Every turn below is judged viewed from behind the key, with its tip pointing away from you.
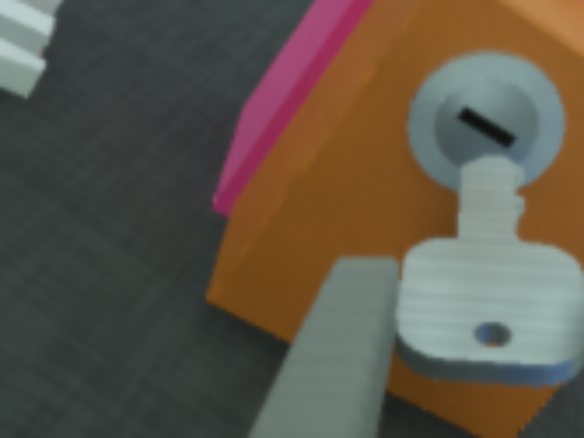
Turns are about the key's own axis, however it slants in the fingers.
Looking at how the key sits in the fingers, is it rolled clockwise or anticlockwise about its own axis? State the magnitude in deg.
Clockwise, 5°
